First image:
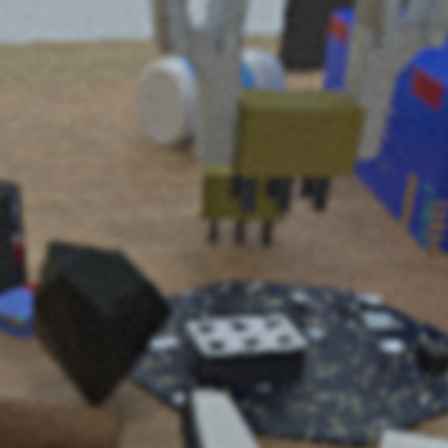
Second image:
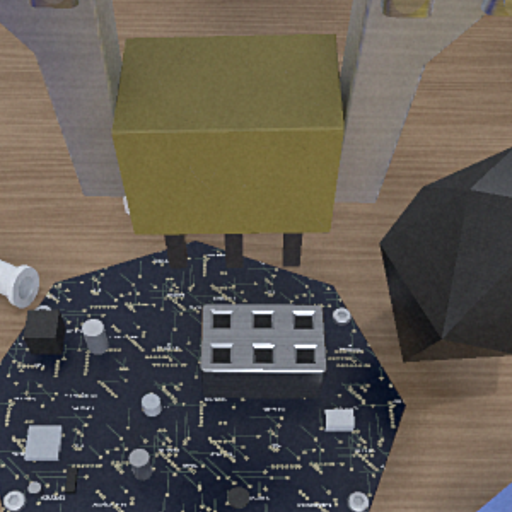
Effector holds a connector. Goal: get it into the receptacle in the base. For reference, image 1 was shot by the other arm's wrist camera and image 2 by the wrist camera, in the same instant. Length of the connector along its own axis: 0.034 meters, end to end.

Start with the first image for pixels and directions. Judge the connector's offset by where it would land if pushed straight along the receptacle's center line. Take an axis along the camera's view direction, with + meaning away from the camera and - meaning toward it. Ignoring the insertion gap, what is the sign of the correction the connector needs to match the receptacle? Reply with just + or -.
-
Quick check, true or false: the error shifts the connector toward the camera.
False
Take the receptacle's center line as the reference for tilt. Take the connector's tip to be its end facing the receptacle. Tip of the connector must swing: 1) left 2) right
2
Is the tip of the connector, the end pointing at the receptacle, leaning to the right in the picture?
No
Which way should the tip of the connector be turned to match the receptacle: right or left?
Right
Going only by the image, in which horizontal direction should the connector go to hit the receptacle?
Leftward
